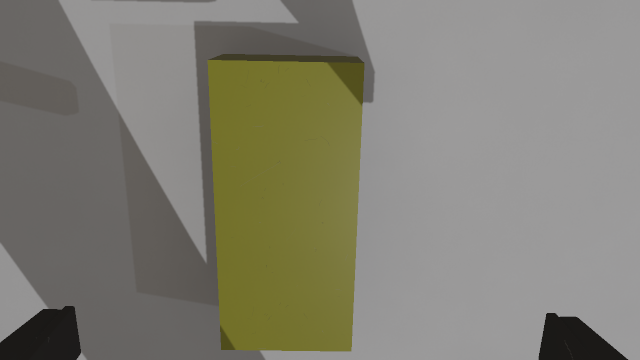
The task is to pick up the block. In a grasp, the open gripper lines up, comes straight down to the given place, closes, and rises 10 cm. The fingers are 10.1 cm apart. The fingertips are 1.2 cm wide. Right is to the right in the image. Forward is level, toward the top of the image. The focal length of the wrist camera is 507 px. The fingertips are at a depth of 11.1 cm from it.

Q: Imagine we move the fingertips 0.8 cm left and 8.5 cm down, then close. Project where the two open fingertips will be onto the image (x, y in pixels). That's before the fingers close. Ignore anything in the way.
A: [158, 196] and [425, 201]

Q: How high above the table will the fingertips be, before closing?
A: 1.8 cm

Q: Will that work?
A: Yes

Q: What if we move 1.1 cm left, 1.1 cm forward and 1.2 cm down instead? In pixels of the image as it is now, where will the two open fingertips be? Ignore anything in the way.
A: [46, 260] and [478, 267]

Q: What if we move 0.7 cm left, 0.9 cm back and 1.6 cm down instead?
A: [85, 324] and [484, 329]
